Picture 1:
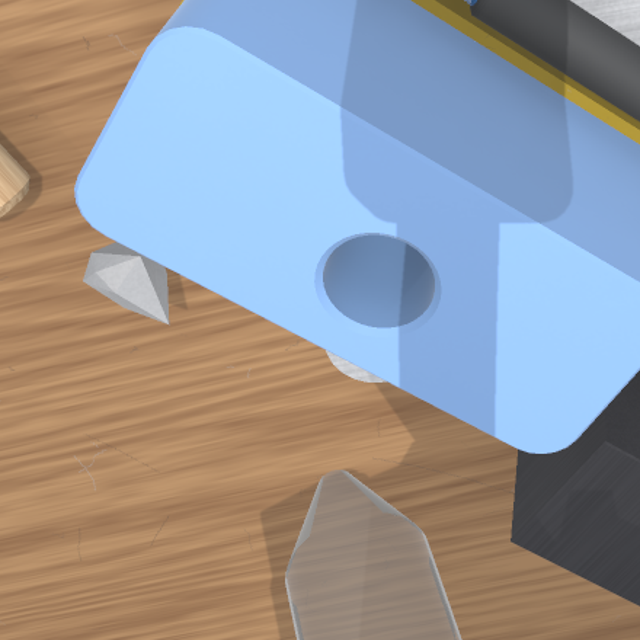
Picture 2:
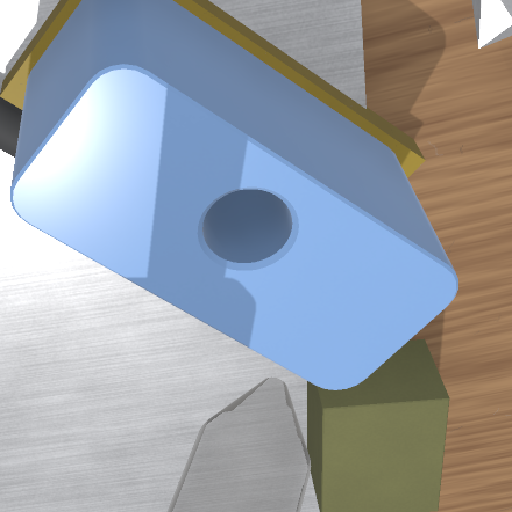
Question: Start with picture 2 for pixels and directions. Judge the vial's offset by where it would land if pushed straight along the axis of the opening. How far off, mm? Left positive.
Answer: 1.5 mm
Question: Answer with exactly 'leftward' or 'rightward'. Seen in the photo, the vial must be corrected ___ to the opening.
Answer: rightward
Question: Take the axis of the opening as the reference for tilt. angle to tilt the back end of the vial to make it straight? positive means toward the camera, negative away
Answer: -5°
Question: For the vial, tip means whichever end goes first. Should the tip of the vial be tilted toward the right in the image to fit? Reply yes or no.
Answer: no
